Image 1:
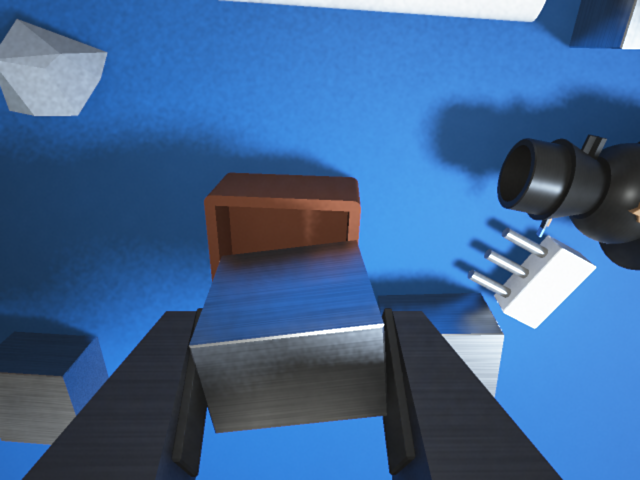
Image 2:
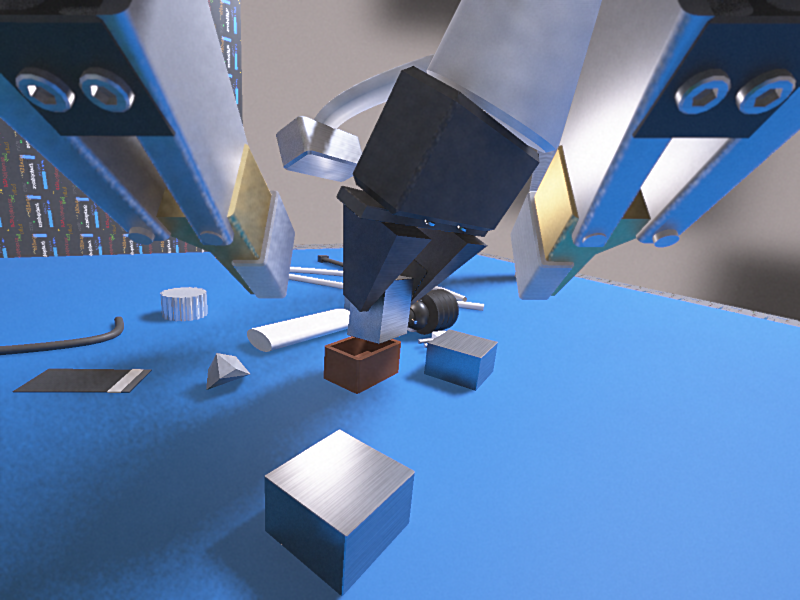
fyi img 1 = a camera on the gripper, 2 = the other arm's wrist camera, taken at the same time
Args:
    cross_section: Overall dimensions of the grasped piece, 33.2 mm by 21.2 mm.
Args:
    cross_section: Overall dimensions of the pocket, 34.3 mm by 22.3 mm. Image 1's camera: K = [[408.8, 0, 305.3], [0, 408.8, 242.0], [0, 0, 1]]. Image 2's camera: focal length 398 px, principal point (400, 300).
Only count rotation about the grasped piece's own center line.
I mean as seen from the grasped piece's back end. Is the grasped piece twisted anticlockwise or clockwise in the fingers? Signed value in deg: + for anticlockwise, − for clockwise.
+7.7
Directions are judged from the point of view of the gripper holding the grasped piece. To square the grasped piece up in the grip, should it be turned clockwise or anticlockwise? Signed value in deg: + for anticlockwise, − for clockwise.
-7.7
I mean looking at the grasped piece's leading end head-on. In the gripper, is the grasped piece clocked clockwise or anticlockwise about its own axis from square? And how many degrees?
Clockwise, 7.7°
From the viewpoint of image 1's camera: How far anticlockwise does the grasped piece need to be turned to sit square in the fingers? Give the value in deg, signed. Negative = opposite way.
-7.7
